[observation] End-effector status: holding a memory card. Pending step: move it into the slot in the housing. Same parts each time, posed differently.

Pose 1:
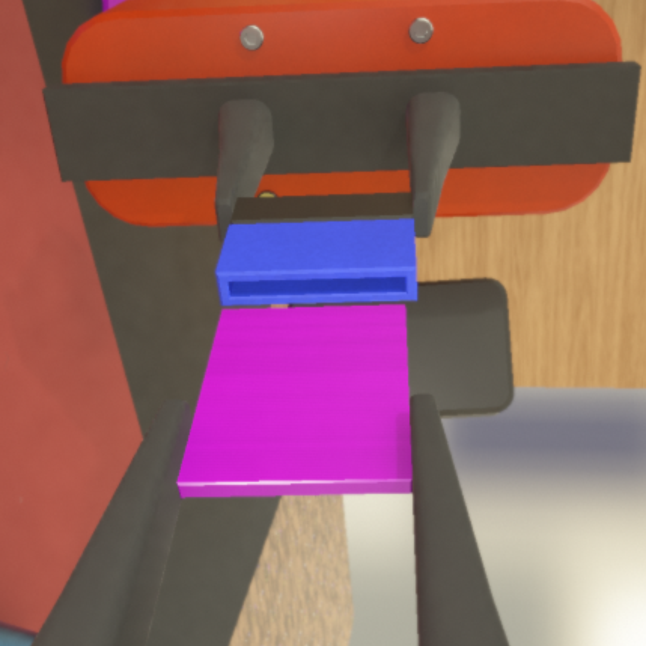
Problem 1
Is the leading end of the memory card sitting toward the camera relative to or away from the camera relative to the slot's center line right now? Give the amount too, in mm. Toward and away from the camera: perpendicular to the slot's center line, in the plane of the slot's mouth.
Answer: 0.0 mm

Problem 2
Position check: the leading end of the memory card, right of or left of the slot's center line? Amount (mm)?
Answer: 0.0 mm

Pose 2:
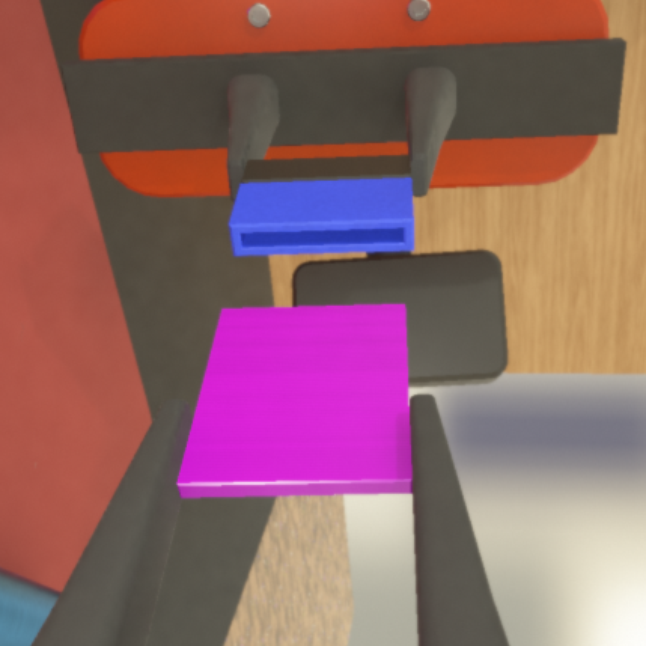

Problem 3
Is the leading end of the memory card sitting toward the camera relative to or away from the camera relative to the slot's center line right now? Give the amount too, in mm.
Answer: away, 0.1 mm

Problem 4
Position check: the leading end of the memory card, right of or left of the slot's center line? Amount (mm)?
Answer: 0.0 mm

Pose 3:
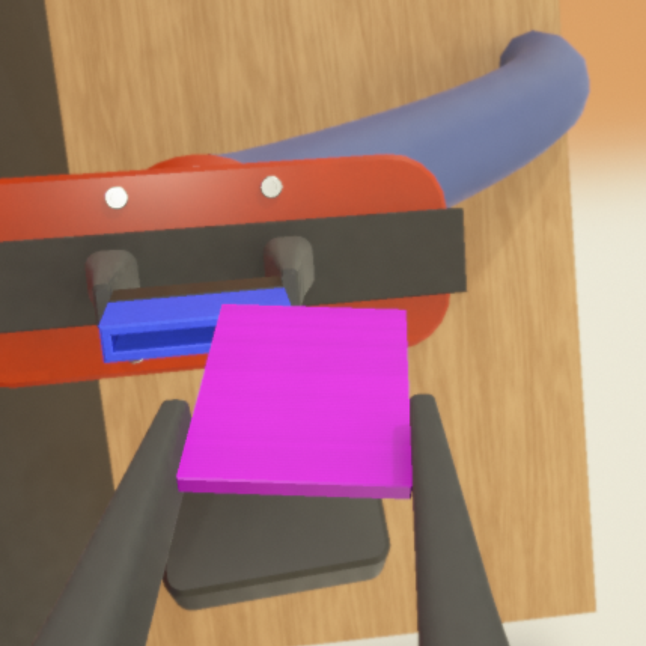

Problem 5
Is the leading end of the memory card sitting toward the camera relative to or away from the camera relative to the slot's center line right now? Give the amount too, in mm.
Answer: toward, 3.3 mm

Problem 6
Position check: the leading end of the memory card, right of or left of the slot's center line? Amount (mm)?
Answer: right, 16.0 mm

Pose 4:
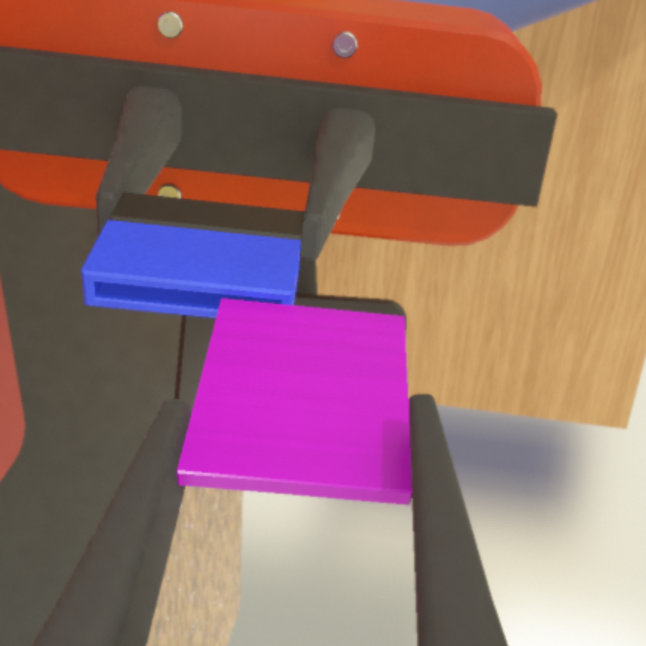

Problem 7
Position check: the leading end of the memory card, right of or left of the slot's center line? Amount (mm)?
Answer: right, 16.3 mm

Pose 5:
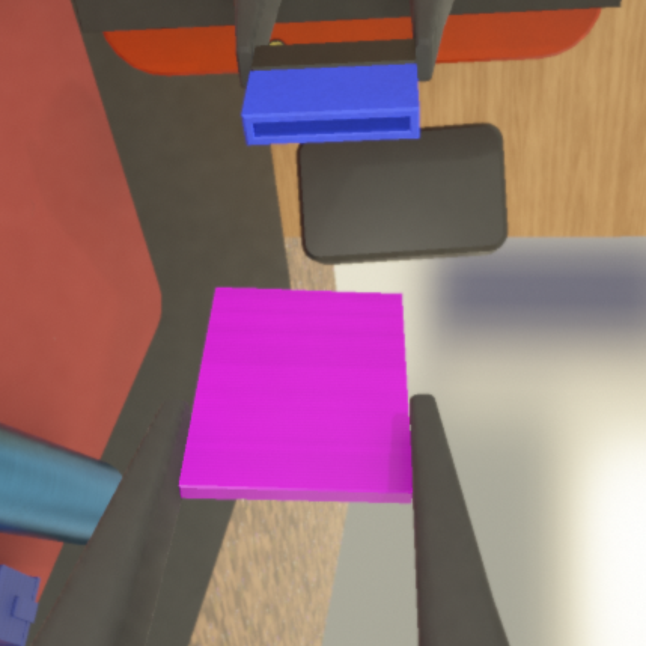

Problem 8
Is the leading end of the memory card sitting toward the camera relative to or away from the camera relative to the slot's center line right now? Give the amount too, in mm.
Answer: away, 3.2 mm

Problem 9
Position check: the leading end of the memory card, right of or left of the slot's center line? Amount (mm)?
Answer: left, 1.4 mm

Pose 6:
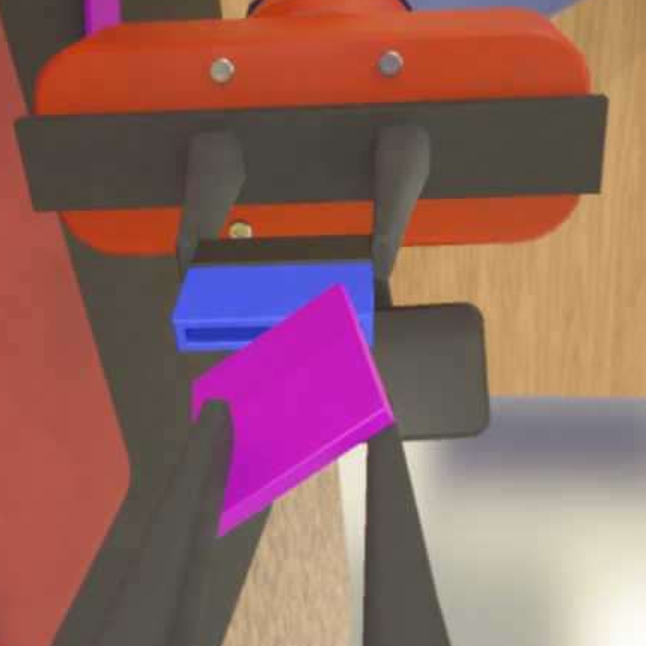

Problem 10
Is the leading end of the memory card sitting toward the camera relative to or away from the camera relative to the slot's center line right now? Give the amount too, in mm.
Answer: toward, 2.0 mm

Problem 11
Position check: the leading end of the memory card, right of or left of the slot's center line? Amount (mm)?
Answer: left, 0.3 mm

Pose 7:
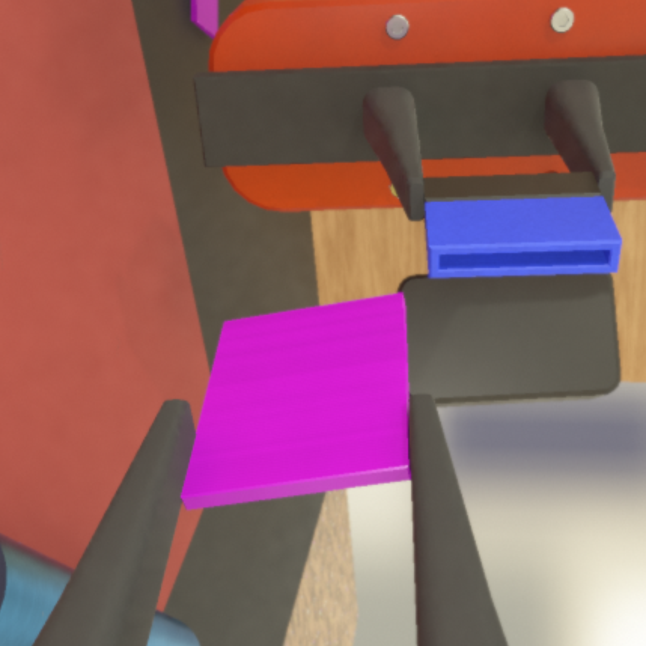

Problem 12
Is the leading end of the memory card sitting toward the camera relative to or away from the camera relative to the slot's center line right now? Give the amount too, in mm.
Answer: toward, 3.2 mm

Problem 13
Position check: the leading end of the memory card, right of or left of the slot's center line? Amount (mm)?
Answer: left, 29.2 mm

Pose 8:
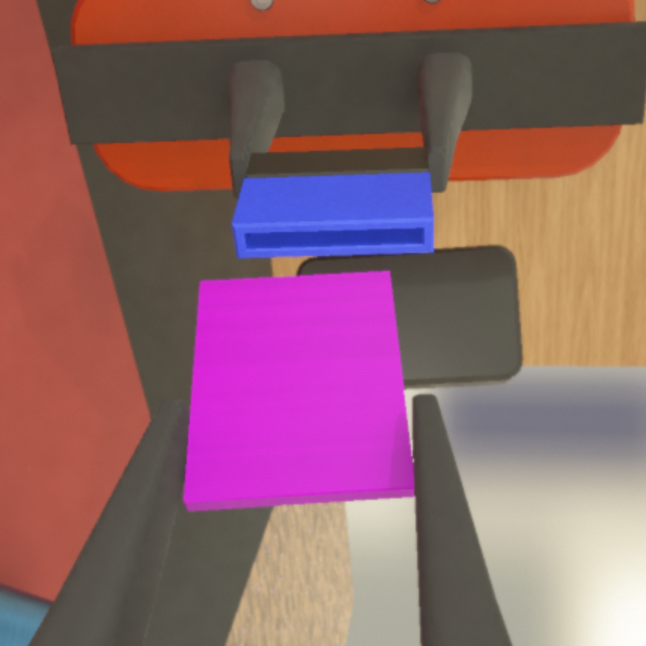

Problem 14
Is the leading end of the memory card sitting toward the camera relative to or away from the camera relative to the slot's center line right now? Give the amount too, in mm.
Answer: away, 0.7 mm

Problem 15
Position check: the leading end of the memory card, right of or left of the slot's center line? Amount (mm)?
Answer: left, 4.3 mm
